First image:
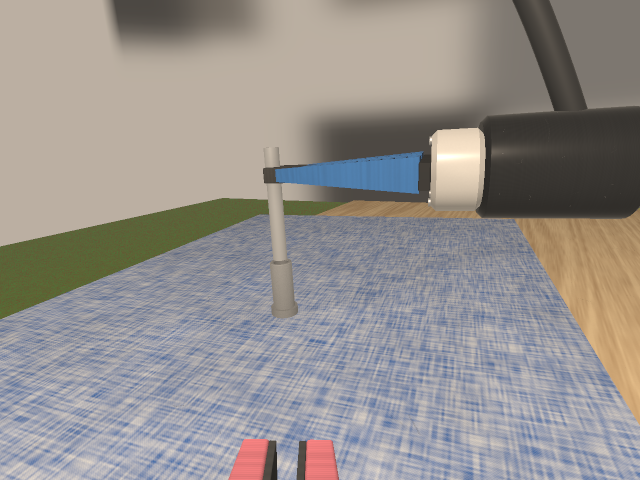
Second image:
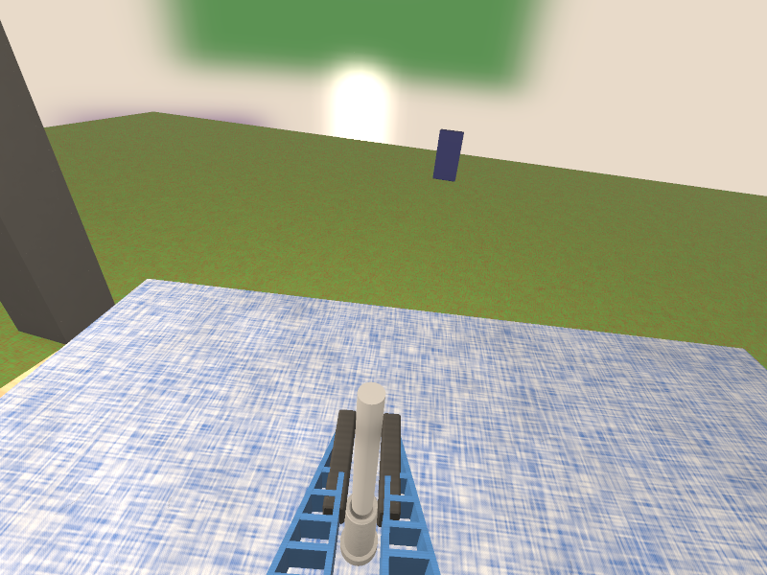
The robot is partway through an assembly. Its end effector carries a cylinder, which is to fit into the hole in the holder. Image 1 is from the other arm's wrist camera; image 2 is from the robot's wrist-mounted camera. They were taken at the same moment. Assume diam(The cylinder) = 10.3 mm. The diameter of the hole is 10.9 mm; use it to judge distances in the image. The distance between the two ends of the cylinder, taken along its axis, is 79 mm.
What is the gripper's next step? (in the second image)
It's lined up and straight, so push it straight in.
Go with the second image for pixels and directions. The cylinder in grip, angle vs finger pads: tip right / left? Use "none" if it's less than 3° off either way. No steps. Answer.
none
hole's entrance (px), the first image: (280, 261)
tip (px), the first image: (280, 258)
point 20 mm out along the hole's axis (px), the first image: (278, 235)
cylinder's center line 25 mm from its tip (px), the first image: (277, 225)
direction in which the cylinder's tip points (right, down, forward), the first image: [0.05, 0.96, 0.27]
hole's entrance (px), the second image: (362, 506)
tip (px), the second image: (362, 503)
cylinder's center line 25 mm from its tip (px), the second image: (364, 475)
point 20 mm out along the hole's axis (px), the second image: (363, 484)
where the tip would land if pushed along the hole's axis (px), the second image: (362, 506)
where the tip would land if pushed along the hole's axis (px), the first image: (280, 261)
